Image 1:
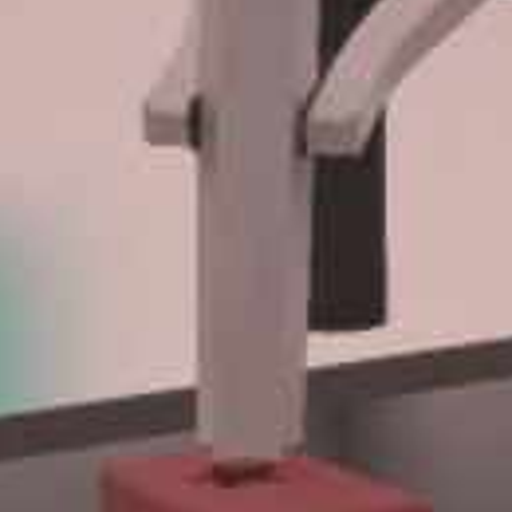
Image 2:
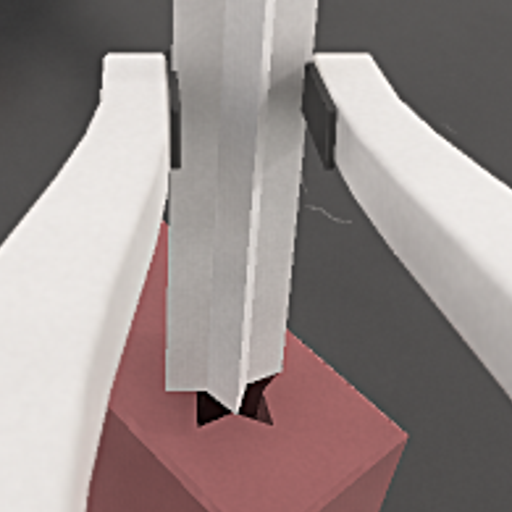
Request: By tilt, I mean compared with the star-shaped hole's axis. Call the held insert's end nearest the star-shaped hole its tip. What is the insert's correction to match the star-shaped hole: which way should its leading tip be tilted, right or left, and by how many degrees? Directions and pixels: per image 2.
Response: Left, 6 degrees
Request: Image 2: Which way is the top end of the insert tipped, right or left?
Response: It's tipped left.
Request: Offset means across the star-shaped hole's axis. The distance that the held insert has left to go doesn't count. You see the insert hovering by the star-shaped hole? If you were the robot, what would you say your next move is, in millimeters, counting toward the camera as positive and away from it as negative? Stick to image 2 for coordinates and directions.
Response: -1.4 mm
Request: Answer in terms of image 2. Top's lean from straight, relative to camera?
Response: 3° away from the camera.
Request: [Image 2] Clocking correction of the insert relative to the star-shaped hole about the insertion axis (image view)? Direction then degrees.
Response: CCW 28 deg
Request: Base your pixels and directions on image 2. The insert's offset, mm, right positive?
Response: -1.8 mm
